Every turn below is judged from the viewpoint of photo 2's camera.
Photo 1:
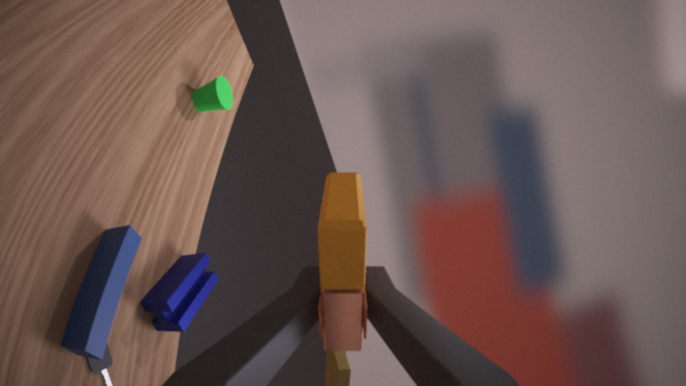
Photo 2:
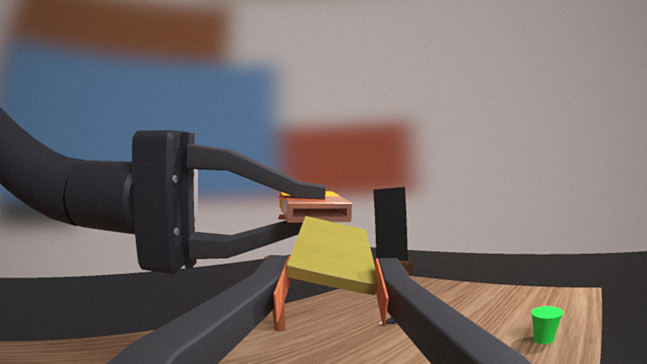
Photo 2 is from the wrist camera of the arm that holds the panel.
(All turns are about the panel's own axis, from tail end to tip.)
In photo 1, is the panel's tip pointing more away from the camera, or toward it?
Toward
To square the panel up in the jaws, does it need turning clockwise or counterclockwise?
Counterclockwise
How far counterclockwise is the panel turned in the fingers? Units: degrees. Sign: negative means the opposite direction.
-12
